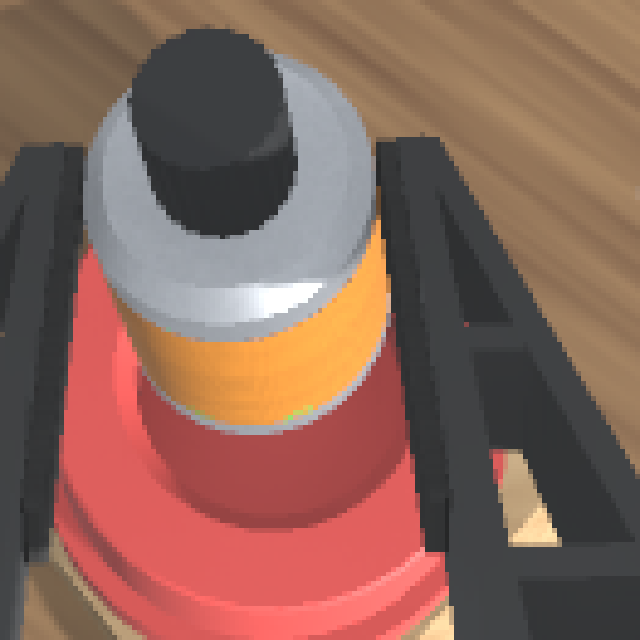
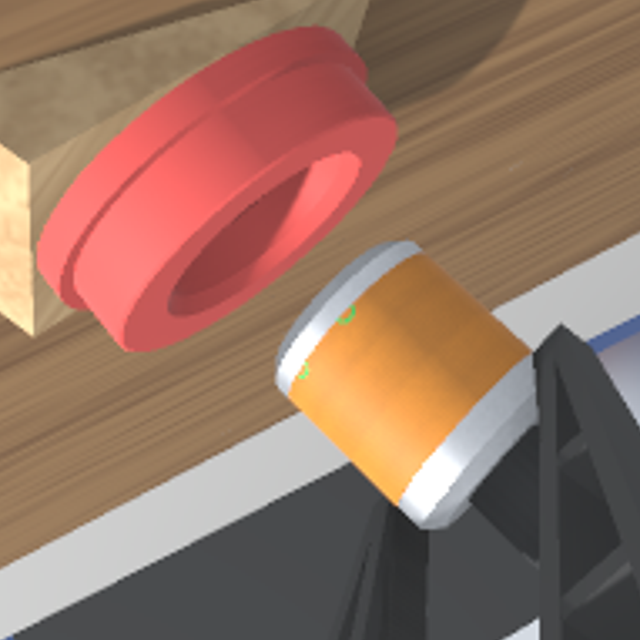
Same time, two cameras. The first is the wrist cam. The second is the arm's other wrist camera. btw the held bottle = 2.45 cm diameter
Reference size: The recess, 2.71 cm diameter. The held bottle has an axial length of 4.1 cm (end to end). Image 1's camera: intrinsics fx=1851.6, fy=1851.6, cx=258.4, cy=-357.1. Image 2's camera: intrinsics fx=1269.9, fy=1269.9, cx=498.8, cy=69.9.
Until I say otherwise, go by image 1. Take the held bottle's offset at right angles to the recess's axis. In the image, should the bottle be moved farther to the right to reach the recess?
Yes

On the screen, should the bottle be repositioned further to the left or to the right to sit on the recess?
It should be repositioned further to the right.

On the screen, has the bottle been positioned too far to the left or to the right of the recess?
It has been positioned too far to the left.

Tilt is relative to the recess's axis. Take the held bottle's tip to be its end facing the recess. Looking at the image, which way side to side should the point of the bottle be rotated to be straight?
Left

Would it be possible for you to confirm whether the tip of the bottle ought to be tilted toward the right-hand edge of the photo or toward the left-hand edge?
It ought to be tilted toward the left-hand edge.
